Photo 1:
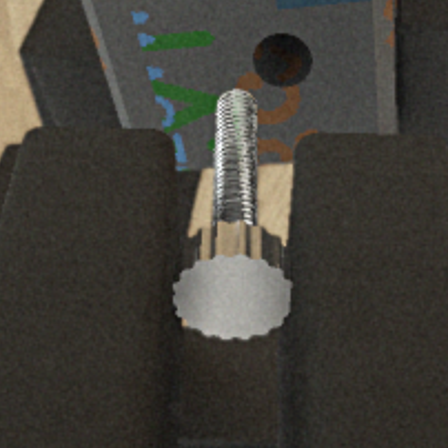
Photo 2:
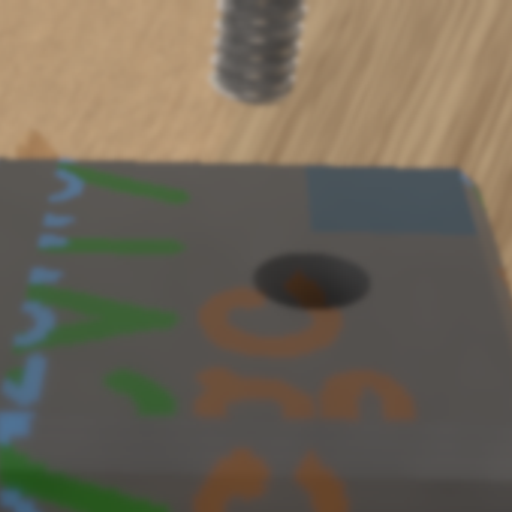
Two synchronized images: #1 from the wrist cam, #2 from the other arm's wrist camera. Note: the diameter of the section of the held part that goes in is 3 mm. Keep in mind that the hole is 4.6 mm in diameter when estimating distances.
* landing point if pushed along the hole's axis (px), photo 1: x=248, y=56
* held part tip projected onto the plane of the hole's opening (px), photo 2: x=245, y=271
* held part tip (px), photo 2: x=250, y=88
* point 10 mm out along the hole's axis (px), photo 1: x=268, y=140

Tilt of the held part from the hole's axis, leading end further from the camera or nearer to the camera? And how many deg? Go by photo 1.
1.3° further
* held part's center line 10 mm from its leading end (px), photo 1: x=235, y=196
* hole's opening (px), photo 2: x=311, y=280
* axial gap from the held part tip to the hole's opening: 6.5 mm
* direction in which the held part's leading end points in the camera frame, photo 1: [0.02, -0.78, 0.63]
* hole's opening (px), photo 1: x=282, y=61
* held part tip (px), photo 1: x=237, y=106

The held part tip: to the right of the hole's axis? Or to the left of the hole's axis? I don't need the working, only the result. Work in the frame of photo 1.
left

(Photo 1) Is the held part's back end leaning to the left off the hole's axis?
no

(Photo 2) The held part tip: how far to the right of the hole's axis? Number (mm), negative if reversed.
-2.6

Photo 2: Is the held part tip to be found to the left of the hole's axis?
yes
